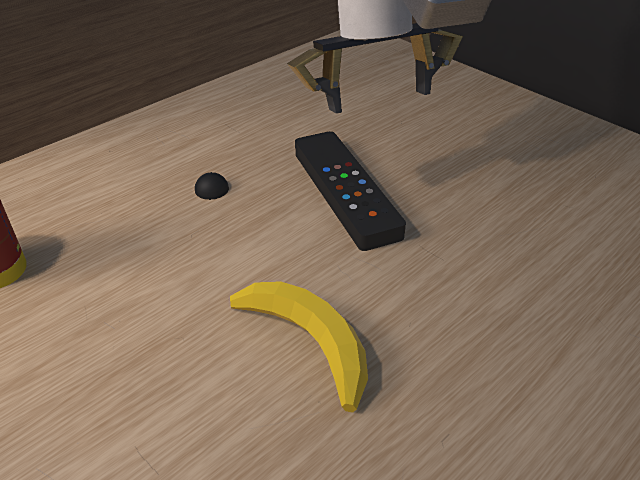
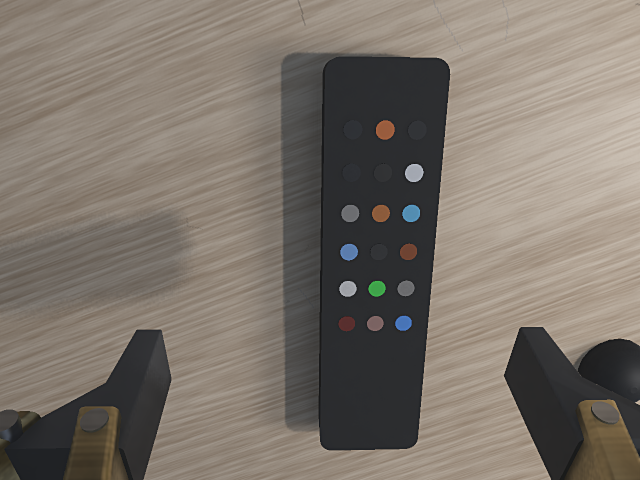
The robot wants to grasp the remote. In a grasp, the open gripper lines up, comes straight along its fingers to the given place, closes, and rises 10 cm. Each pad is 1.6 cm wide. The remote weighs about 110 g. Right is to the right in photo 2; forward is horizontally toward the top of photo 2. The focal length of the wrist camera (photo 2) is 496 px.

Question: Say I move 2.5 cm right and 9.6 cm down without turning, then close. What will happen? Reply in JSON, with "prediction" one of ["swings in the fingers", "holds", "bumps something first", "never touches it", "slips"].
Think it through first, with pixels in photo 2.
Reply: Open fingertips: [288, 229] and [477, 229]
Their height above the table: 0.9 cm
Way in: clear.
The fingers overlap it by 1.1 cm from their tips.
Width at the pads: 4.5 cm
Once gripped, the pads press on it head-on.
Weight: about 110 g
Center of mass: [374, 271]
The pads can hold that.
Answer: {"prediction": "holds"}
